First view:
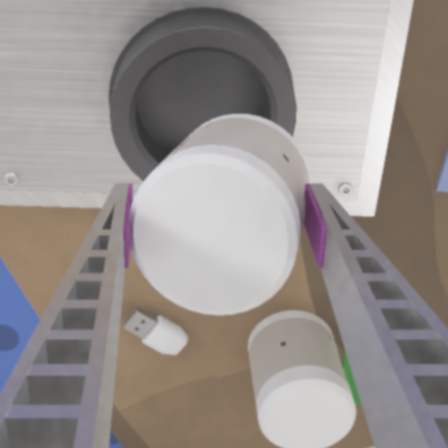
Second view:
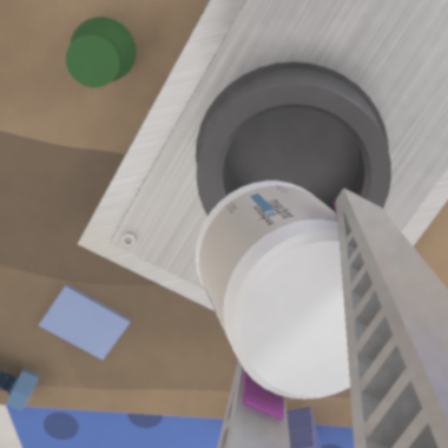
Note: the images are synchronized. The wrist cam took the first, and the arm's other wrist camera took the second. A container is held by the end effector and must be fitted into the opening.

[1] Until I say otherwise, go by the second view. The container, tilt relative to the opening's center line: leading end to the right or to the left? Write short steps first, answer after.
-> Leading end at x=265, y=248
30 mm back along its center line: x=296, y=287
If it were straight, that would be at x=264, y=305
The difference has a component of 31.8 px to the right
At about 3.95 px/mm, that's 31.8 / 3.95 = 8.1 mm
Its tail end leans asin(8.1 / 30) = 16° that way, so its leading end points to the left
Answer: Left
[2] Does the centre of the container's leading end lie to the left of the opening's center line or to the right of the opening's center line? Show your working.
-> Leading end at x=265, y=248, opening at x=293, y=178
Gap along the axis ≈ 37.0 mm
Pushed straight in, it lands at x=265, y=196
Its miss has a component of 28.9 px to the left
Scale that way ≈ 2.97 px/mm
Offset = 28.9 / 2.97 = 9.7 mm
Answer: Left
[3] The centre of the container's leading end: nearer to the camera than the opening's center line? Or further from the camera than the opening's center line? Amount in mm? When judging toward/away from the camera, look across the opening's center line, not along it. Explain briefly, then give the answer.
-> The second view: leading end at x=265, y=248, opening at x=293, y=178
The first view: leading end at x=242, y=179, opening at x=203, y=119
Let g be the gap along the axis, d the offset away from the second view's camera, and s the offset to the right in the second view
s ≈ -9.7 mm
In the second view it looks 19.8 mm out along the axis: 0.39 g + 0.92 d + 0.05 s = 19.8
In the first view it looks 19.8 mm out along the axis: 0.37 g - 0.37 d - 0.85 s = 19.8
Solving: g = 37.4 mm, d = 6.2 mm
Answer: 6.2 mm further
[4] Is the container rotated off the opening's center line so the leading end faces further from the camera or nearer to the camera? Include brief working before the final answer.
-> Leading end at x=265, y=248
30 mm back along its center line: x=296, y=287
If it were straight, that would be at x=264, y=305
The difference has a component of 14.1 px nearer to the camera
At about 3.39 px/mm, that's 14.1 / 3.39 = 4.2 mm
Its tail end leans asin(4.2 / 30) = 8° that way, so its leading end points further from the camera
Answer: Further
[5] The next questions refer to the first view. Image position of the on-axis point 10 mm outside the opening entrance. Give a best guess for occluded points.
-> x=204, y=130
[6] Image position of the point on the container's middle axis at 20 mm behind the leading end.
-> x=230, y=200
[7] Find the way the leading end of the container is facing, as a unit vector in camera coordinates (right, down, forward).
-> [0.26, -0.26, 0.93]
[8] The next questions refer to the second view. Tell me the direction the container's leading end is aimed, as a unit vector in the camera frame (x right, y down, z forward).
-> [-0.27, -0.23, 0.94]
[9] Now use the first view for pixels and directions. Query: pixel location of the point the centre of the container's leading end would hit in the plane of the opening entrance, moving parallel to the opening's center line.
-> x=232, y=132
